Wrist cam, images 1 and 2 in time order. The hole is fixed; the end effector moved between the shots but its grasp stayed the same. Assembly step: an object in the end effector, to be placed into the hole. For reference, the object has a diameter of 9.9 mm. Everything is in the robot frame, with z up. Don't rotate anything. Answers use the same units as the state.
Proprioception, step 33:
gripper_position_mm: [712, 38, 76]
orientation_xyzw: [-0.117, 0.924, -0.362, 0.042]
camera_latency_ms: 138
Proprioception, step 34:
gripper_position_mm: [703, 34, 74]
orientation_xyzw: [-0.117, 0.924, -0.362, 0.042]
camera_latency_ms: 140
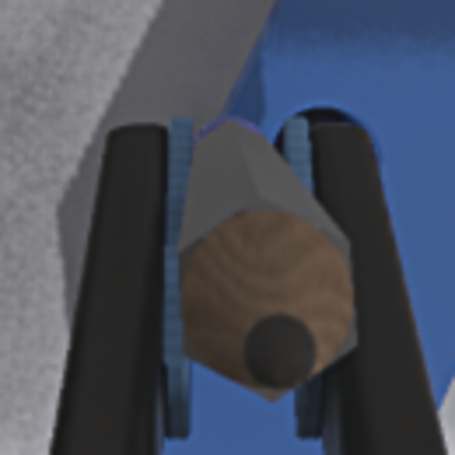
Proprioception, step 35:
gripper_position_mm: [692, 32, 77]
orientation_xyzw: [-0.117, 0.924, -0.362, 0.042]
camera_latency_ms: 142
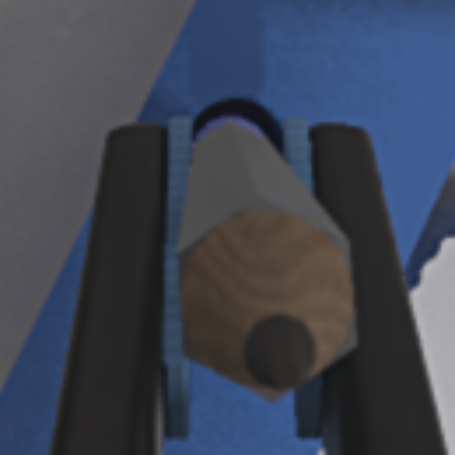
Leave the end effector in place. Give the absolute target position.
[692, 32, 77]
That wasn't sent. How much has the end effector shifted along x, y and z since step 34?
[-11, -2, 3]
